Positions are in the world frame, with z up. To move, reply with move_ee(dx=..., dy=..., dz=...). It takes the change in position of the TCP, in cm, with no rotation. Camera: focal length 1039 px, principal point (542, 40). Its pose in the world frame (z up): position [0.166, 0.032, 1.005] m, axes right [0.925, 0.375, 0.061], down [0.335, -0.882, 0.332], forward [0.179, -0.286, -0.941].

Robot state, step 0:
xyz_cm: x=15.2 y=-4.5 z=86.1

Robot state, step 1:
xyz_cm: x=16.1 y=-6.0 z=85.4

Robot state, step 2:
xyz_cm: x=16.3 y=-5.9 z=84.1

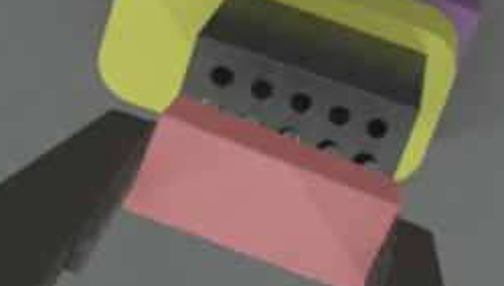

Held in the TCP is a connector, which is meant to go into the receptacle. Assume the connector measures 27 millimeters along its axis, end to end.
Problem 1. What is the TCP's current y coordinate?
-5.9 cm
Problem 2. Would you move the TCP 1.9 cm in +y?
move_ee(dx=0.0, dy=1.9, dz=0.0)
